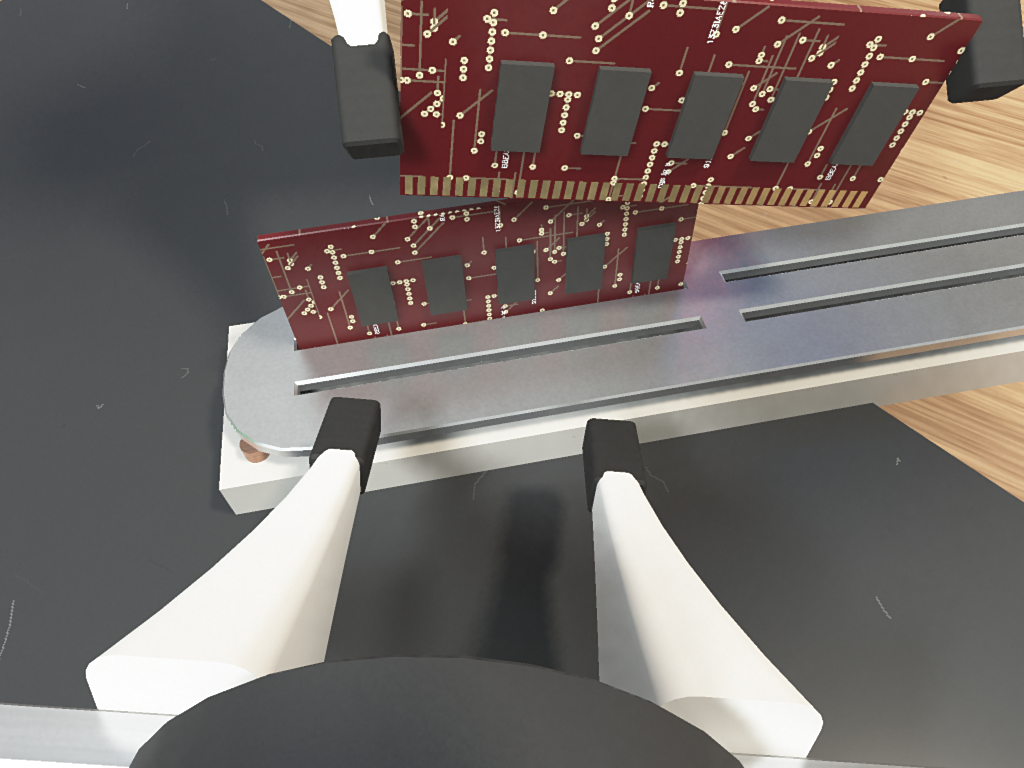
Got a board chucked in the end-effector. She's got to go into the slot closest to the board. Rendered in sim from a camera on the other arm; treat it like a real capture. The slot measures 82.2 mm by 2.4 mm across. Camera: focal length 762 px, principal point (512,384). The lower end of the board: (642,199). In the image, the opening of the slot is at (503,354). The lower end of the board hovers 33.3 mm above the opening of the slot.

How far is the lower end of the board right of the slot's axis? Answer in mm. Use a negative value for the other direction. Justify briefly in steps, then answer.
Bottom at (642,199), slot at (503,354)
Gap along the axis ≈ 33.3 mm
Pushed straight in, it lands at (626,330)
Its miss has a component of 121.8 px right
Scale that way ≈ 4.96 px/mm
Offset = 121.8 / 4.96 = 24.6 mm
=> 24.6
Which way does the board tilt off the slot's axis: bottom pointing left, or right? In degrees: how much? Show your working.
Bottom at (642,199)
30 mm back along its center line: (698,28)
If it were straight, that would be at (664,25)
The difference has a component of 34.6 px right
At about 7.33 px/mm, that's 34.6 / 7.33 = 4.7 mm
Its rear end leans asin(4.7 / 30) = 9° that way, so its bottom points left
=> Left, 9 deg
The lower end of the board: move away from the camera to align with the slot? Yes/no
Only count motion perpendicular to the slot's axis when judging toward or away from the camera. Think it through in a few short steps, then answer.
Bottom at (642,199), slot at (503,354)
Gap along the axis ≈ 33.3 mm
Pushed straight in, it lands at (626,330)
Its miss has a component of 27.2 px away from the camera
Scale that way ≈ 3.76 px/mm
Offset = 27.2 / 3.76 = 7.2 mm
=> No
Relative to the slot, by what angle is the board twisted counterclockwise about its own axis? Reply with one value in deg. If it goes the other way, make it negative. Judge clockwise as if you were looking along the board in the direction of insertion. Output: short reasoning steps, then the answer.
Across its bottom, its midline runs from (411,192) to (853,206)
Matched to the slot, that would run from (412,205) to (846,195)
So it's rolled about 4° clockwise
=> -4
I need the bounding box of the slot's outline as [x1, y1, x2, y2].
[302, 318, 698, 392]
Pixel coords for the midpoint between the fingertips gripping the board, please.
(684,121)
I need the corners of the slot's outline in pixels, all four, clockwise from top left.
(302,382), (694,318), (698,327), (302,392)
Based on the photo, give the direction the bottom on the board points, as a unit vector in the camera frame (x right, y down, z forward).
[-0.12, 0.60, 0.79]
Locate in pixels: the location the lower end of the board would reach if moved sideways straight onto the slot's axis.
(494,225)
